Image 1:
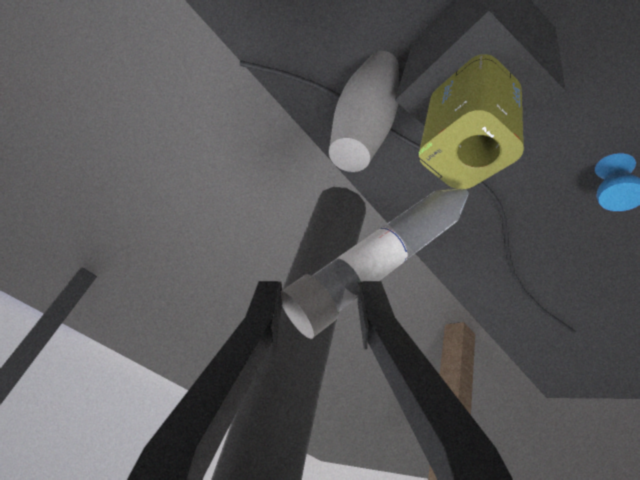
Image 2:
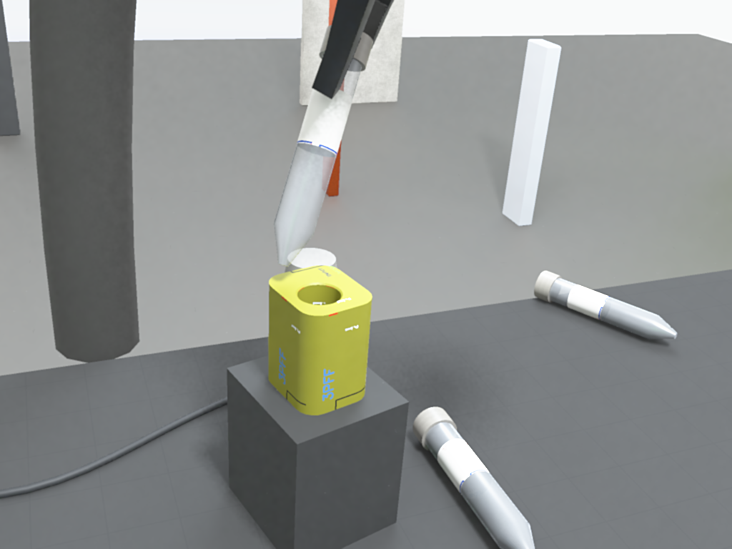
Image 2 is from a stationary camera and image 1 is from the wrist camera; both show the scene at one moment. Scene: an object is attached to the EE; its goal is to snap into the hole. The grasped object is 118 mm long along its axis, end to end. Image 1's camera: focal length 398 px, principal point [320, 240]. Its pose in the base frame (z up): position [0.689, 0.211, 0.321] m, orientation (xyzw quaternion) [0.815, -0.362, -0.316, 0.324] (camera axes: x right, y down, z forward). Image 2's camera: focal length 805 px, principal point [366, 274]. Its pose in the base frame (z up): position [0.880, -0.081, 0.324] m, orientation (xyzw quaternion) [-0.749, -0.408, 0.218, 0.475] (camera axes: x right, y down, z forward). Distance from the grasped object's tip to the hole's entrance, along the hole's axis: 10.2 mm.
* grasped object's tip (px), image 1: [464, 192]
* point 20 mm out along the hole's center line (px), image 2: [320, 256]
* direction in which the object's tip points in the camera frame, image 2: [-0.27, 0.96, -0.08]
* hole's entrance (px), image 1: [478, 152]
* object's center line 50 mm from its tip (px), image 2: [311, 167]
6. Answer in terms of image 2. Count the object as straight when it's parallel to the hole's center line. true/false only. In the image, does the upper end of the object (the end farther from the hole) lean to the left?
false
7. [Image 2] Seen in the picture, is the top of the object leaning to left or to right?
right
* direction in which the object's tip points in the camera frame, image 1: [0.76, -0.49, 0.42]
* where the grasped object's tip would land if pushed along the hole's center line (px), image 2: [282, 283]
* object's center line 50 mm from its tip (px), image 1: [403, 236]
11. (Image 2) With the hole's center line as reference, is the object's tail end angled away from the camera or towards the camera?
away
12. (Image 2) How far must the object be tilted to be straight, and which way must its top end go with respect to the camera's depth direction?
30.5 degrees, top end toward the camera
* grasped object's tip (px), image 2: [283, 265]
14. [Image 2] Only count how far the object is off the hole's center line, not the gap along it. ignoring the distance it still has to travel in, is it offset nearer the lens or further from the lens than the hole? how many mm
further from the lens, 9 mm
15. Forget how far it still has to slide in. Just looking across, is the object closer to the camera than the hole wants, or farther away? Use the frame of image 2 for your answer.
farther away
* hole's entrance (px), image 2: [319, 293]
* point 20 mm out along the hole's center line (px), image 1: [476, 177]
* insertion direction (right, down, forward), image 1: [0.28, -0.76, 0.59]
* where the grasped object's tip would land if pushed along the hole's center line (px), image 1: [465, 179]
